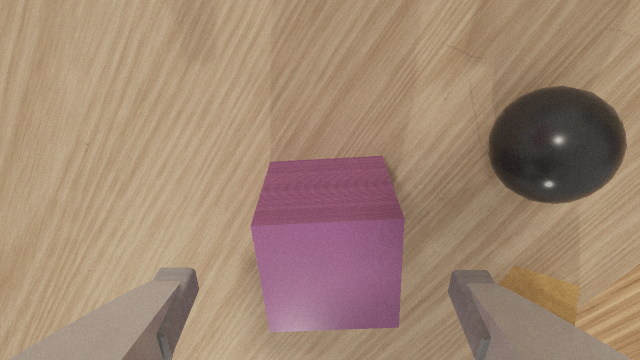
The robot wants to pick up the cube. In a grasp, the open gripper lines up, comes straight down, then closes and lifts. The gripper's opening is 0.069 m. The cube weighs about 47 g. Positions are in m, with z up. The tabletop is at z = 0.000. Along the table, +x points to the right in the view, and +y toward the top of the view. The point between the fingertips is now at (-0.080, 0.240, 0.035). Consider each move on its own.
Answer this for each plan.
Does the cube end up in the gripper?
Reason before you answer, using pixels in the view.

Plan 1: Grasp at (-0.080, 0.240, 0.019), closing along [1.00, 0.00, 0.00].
Open fingertips: (213, 243) and (433, 245)
Their height above the table: 0.019 m
Way in: clear.
The fingers overlap it by 0.019 m from their tips.
Width at the pads: 0.037 m
Once gripped, the pads press on it head-on.
Weight: about 47 g
Center of mass: (329, 238), 0.002 m horizontally from the middle of where it's gripped
The pads can hold that.
Answer: Yes

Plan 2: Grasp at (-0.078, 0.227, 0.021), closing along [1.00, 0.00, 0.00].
Open fingertips: (223, 278) and (437, 280)
Their height above the table: 0.021 m
Way in: clear.
The fingers overlap it by 0.016 m from their tips.
Width at the pads: 0.037 m
Once gripped, the pads press on it head-on.
Weight: about 47 g
Center of mass: (329, 238), 0.016 m horizontally from the middle of where it's gripped
The pads can hold that.
Answer: Yes

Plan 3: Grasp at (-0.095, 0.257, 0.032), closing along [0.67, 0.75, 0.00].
Open fingertips: (193, 295) and (359, 128)
Their height above the table: 0.032 m
Way in: clear.
The fingers overlap it by 0.005 m from their tips.
They only catch its edge, so the first finger pushes it aside.
Answer: No

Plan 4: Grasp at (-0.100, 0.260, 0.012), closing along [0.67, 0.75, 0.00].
Open fingertips: (196, 244) and (336, 92)
Their height above the table: 0.012 m
Way in: clear.
The fingers overlap it by 0.025 m from their tips.
They meet a corner or a slope.
That's too steep for friction to hold.
Answer: No

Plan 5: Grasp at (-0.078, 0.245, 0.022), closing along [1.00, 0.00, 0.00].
Open fingertips: (217, 234) and (448, 236)
Their height above the table: 0.022 m
Way in: clear.
The fingers overlap it by 0.016 m from their tips.
Width at the pads: 0.037 m
Once gripped, the pads press on it head-on.
Weight: about 47 g
Center of mass: (329, 238), 0.003 m horizontally from the middle of where it's gripped
The pads can hold that.
Answer: Yes
